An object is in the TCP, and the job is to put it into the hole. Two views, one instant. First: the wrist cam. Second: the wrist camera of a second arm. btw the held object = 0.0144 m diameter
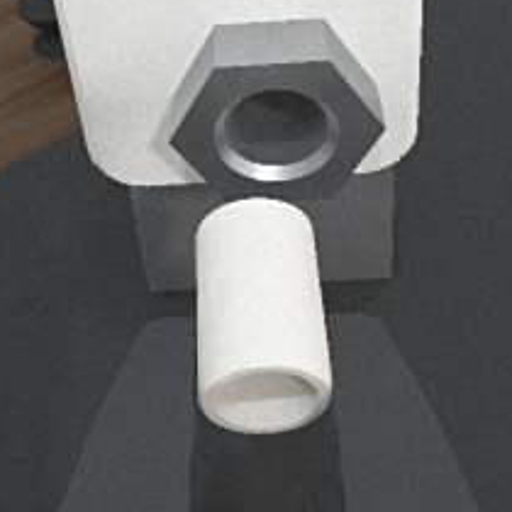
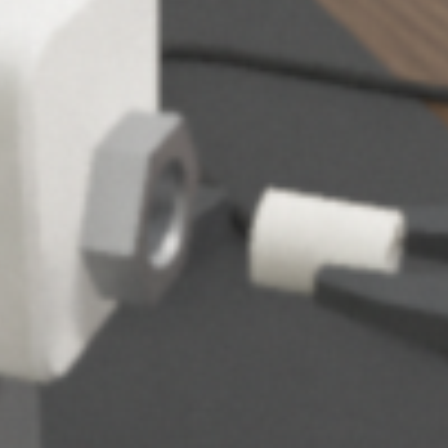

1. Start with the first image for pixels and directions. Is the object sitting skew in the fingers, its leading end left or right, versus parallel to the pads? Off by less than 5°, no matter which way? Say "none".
none
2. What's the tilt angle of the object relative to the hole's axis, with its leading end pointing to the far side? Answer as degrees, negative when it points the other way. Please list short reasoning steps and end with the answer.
Leading end at (254, 236)
20 mm back along its center line: (266, 398)
If it were straight, that would be at (259, 393)
The difference has a component of 5.8 px to the far side
At about 5.46 px/mm, that's 5.8 / 5.46 = 1.1 mm
Its rear end leans asin(1.1 / 20) = 3° that way, so its leading end points to the near side
Answer: -3
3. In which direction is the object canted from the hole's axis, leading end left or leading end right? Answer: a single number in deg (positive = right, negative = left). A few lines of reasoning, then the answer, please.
Leading end at (254, 236)
20 mm back along its center line: (266, 398)
If it were straight, that would be at (259, 393)
The difference has a component of 6.3 px right
At about 9.51 px/mm, that's 6.3 / 9.51 = 0.7 mm
Its rear end leans asin(0.7 / 20) = 2° that way, so its leading end points left
Answer: -2
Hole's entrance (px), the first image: (276, 136)
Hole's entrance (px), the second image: (167, 211)
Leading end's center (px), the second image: (263, 237)
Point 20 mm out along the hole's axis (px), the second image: (289, 230)
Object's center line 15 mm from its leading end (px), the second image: (358, 254)
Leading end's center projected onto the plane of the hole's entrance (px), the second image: (159, 221)
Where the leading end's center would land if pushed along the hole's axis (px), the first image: (251, 137)
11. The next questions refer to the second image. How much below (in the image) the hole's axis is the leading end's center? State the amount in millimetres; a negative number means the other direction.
1.6
